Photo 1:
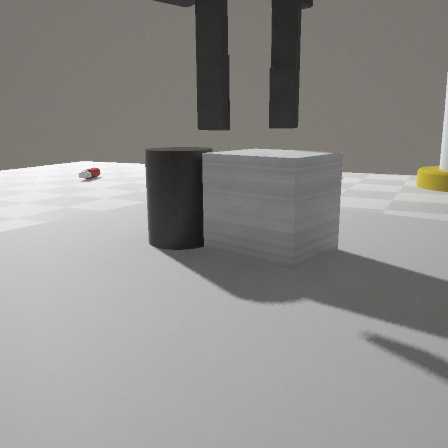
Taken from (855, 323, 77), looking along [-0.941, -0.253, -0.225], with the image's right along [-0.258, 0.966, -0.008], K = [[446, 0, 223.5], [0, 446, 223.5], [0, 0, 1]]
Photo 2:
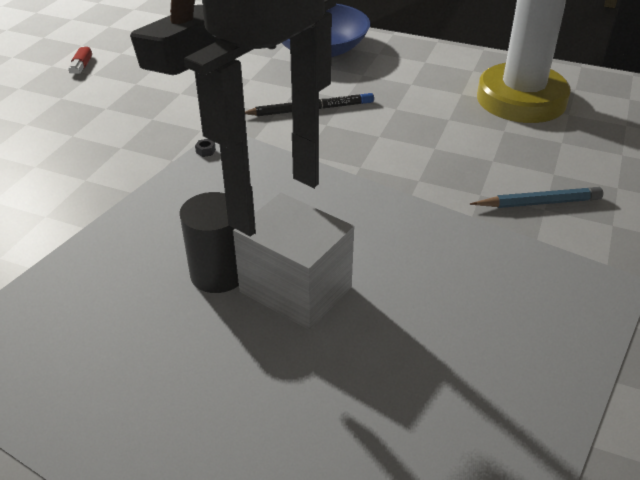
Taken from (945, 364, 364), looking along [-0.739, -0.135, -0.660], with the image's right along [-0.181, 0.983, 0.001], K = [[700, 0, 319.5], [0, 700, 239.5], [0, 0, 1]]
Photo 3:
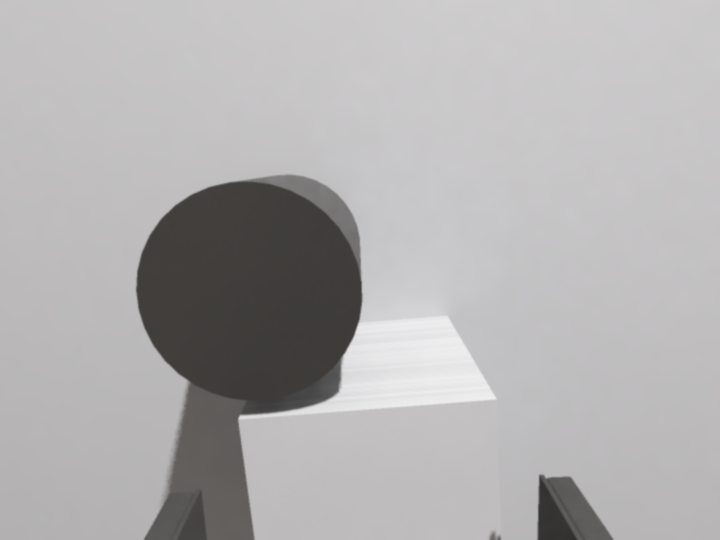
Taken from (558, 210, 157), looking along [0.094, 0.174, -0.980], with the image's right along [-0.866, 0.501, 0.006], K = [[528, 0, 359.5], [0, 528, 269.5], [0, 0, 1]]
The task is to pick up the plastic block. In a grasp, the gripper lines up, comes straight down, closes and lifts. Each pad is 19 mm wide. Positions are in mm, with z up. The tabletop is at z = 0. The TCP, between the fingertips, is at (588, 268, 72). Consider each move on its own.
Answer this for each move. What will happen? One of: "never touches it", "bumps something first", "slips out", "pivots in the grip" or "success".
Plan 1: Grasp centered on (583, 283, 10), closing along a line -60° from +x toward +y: bumps something first
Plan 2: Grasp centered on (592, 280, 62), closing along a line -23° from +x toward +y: never touches it
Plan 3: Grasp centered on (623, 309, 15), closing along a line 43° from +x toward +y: bumps something first
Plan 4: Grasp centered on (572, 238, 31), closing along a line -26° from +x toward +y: bumps something first
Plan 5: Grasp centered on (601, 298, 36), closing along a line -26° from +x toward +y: success
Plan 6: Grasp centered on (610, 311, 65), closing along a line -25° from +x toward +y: never touches it
